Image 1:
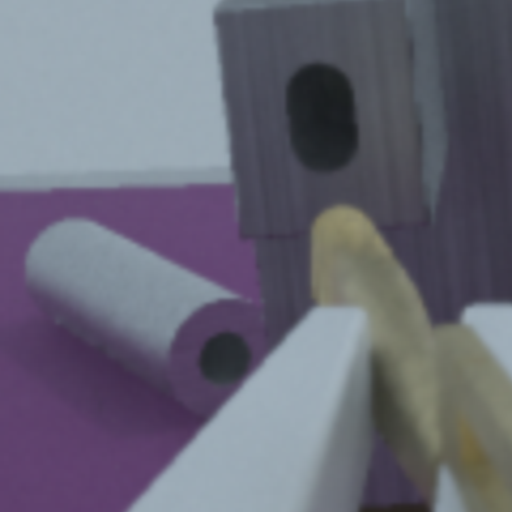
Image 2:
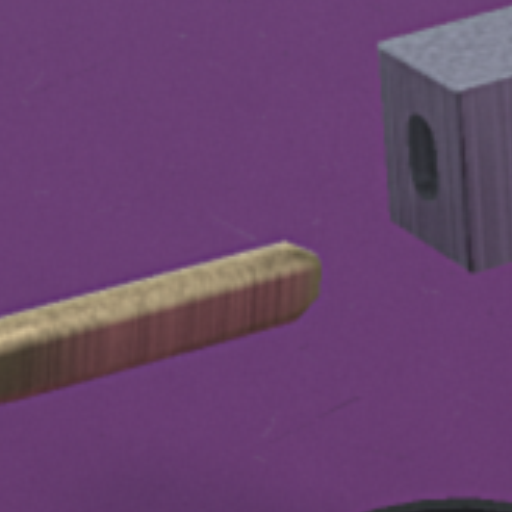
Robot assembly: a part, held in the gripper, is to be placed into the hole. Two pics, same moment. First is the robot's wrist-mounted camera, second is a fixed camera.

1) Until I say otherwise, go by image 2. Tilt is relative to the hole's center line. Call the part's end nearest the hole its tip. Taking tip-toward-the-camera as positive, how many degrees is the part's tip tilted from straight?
-12 degrees
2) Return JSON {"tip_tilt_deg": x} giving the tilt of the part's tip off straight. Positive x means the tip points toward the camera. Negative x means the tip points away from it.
{"tip_tilt_deg": -12}
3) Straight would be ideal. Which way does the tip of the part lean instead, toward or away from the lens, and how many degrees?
Away from the lens, 12°
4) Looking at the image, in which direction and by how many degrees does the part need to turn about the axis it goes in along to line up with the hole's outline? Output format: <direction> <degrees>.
counterclockwise 4
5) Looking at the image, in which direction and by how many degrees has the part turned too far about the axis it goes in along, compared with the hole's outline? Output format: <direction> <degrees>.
clockwise 4
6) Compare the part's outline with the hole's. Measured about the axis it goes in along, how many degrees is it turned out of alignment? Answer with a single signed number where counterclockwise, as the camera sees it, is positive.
-4 degrees
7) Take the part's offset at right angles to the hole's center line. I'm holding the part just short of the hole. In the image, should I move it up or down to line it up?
up
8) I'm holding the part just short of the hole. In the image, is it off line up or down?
down
